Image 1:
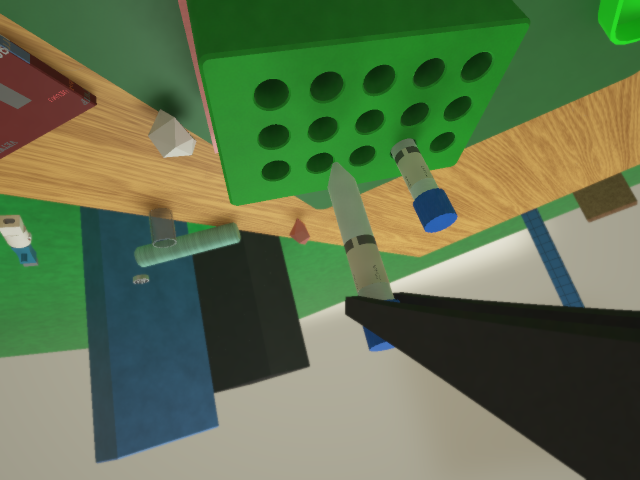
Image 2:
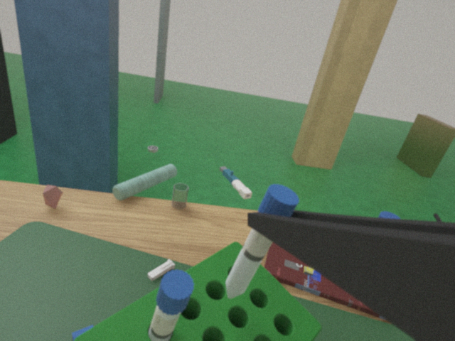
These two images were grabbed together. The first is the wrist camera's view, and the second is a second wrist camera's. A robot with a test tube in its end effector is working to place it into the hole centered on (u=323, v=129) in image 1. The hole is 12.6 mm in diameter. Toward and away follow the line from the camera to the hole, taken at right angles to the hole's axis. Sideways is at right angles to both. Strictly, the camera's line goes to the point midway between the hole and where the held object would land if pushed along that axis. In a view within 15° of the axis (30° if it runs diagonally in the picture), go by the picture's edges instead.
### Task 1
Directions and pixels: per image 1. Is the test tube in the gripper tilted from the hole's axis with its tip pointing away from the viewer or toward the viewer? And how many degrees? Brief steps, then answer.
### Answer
Tip at (335, 164)
50 mm back along its center line: (368, 272)
If it were straight, that would be at (375, 268)
The difference has a component of 0.7 px away from the viewer
At about 1.04 px/mm, that's 0.7 / 1.04 = 0.7 mm
Its tail end leans asin(0.7 / 50) = 1° that way, so its tip points toward the viewer
Answer: toward, 1 degree
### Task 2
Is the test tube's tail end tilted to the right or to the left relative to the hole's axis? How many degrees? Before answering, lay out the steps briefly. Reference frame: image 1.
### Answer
Tip at (335, 164)
50 mm back along its center line: (368, 272)
If it were straight, that would be at (375, 268)
The difference has a component of 7.5 px to the left
At about 2.8 px/mm, that's 7.5 / 2.8 = 2.7 mm
Its tail end leans asin(2.7 / 50) = 3° that way, so its tip points to the right
Answer: left, 3 degrees
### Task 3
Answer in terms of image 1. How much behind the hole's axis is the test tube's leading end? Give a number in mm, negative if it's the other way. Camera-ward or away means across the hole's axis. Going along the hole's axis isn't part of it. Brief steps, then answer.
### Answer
Image 1: tip at (335, 164), hole at (323, 129)
Image 2: tip at (229, 296), hole at (238, 316)
Let g be the gap along the axis, d the offset away from image 1's camera, and s the offset to the right in image 1
s ≈ -0.5 mm
In image 1 it looks 14.8 mm out along the axis: 0.73 g + 0.68 d = 14.8
In image 2 it looks -10.1 mm across the axis (right is positive): -0.99 d + 0.1 s = -10.1
Solving: g = 10.8 mm, d = 10.2 mm
Answer: 10.2
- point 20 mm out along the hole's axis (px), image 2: (250, 298)
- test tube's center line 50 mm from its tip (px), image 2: (261, 235)
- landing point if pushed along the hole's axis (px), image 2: (224, 306)
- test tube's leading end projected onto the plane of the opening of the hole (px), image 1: (328, 145)
